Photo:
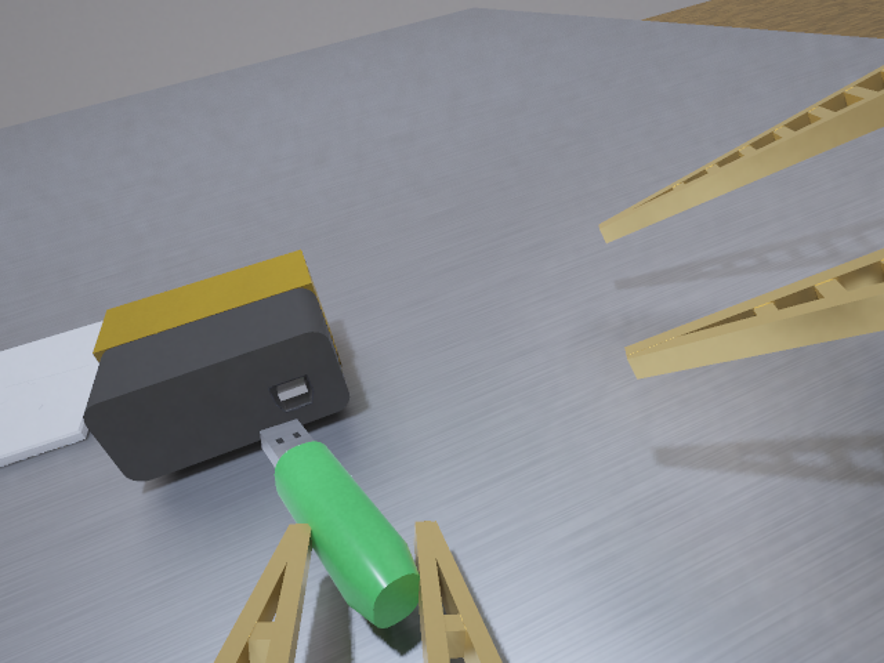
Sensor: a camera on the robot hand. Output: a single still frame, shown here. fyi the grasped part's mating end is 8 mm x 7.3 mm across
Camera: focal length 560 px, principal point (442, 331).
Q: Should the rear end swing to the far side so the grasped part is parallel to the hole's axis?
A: Yes
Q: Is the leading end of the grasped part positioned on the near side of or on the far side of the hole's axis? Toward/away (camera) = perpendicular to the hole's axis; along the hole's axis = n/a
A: Far side
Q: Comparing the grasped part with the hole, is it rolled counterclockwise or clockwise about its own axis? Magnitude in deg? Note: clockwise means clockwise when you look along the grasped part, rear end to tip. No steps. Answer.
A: Clockwise, 15 degrees
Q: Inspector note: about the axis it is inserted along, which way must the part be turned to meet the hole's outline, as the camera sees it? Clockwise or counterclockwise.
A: counterclockwise
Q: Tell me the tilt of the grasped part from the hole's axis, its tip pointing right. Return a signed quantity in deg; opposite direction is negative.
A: -17
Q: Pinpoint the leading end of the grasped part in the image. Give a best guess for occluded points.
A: (279, 438)
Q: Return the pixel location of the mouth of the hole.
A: (293, 394)
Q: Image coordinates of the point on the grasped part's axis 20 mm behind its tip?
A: (319, 493)
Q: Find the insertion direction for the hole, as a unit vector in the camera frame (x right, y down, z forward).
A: [-0.32, -0.50, 0.80]
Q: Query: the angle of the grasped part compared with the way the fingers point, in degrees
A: 30 degrees
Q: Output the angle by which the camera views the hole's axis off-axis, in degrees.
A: 37 degrees
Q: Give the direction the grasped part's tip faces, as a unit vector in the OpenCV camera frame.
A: [-0.58, -0.37, 0.73]
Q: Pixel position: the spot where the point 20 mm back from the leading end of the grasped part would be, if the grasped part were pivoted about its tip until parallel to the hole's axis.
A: (289, 510)
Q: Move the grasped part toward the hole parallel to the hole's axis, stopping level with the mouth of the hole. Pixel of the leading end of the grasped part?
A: (275, 406)
